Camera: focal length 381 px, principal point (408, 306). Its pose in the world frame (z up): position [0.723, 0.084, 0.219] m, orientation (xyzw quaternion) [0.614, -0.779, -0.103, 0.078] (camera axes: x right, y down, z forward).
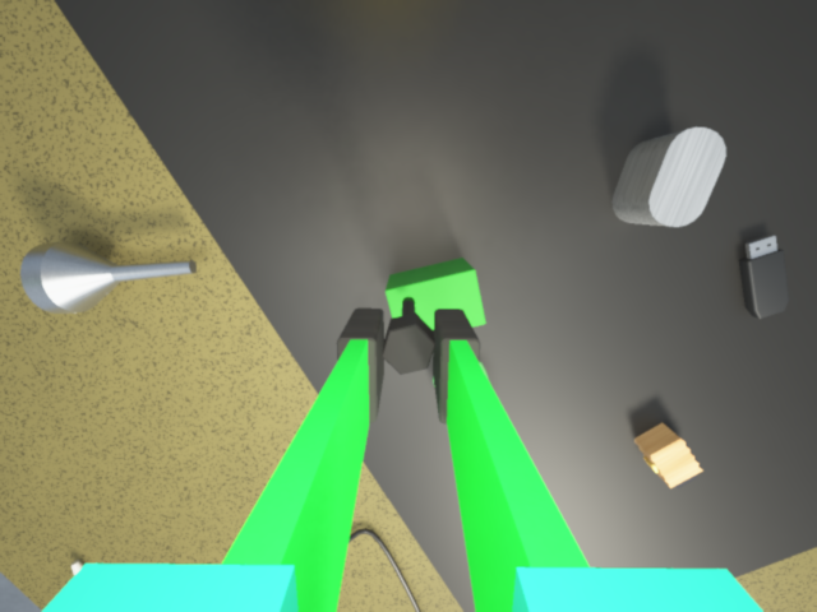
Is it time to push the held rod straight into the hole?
Yes. It's lined up and straight, so guide it straight in.
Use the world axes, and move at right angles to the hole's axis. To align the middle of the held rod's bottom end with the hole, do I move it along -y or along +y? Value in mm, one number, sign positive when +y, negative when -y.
0.0
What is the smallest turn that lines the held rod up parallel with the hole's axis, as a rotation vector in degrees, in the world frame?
[0, 0, 0]
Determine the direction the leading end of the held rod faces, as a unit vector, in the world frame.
[0.00, 0.00, -1.00]
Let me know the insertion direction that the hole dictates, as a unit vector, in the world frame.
[0.00, 0.00, -1.00]
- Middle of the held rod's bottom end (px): (408, 306)
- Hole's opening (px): (408, 302)
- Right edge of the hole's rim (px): (415, 302)
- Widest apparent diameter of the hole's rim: 13 px
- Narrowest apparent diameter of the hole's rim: 13 px
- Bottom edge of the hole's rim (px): (408, 309)
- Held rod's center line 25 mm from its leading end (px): (408, 322)
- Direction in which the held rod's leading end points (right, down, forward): [0.00, -0.26, 0.97]
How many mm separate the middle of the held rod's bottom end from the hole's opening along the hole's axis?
Can't tell exactly when looking along the axis: roughly 0 to 14 mm. A side view would help.
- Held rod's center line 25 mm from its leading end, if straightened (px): (408, 322)
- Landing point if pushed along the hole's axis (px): (408, 302)
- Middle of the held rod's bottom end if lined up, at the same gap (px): (408, 306)
